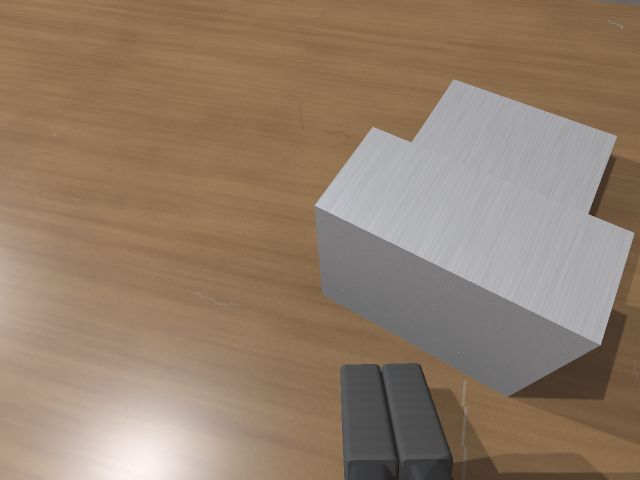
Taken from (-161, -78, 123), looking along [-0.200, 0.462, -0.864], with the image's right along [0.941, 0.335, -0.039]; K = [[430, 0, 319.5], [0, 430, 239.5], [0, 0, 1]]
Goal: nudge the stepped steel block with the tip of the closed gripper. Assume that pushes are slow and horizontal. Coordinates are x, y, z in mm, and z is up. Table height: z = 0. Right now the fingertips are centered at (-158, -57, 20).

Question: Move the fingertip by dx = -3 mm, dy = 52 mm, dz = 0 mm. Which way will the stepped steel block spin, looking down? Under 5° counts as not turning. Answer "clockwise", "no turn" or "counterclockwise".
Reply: clockwise
